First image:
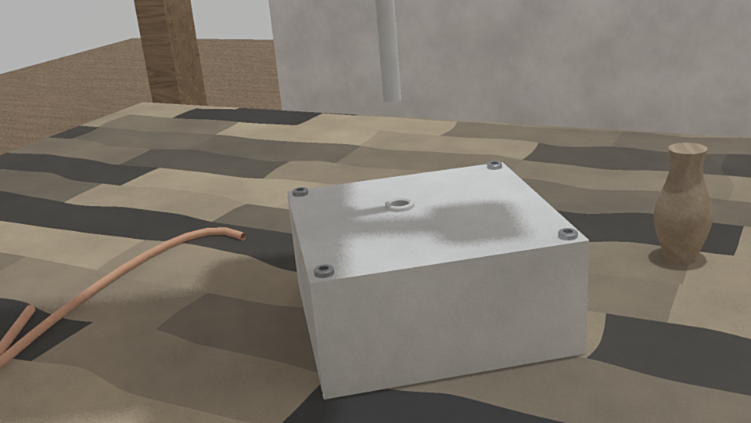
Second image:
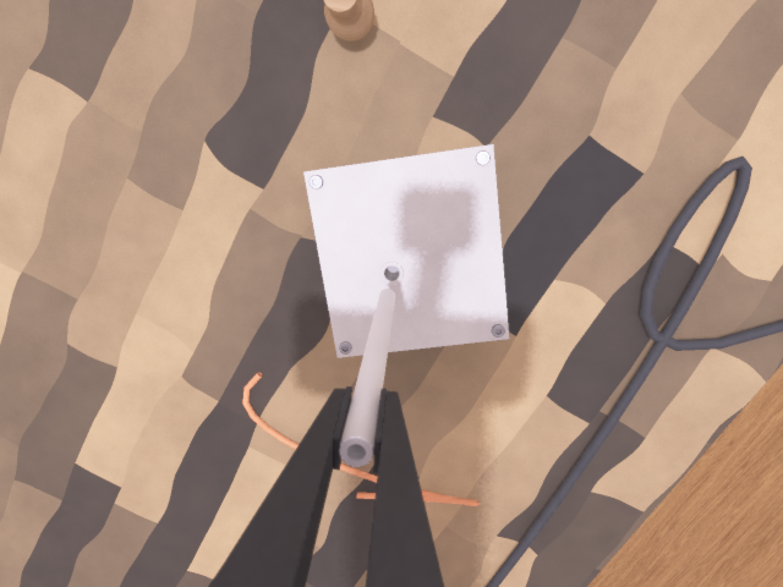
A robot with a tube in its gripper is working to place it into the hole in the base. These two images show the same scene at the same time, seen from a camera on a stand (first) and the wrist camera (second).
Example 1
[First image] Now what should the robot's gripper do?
It's lined up and straight, so guide it straight in.
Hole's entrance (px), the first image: (399, 202)
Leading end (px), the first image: (392, 100)
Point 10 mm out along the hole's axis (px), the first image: (397, 178)
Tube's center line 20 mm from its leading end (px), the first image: (388, 47)
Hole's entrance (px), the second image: (391, 273)
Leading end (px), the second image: (387, 296)
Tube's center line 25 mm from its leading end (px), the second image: (383, 314)
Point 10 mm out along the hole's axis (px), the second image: (390, 278)
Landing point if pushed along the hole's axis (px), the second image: (392, 274)
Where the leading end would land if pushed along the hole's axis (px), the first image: (399, 202)
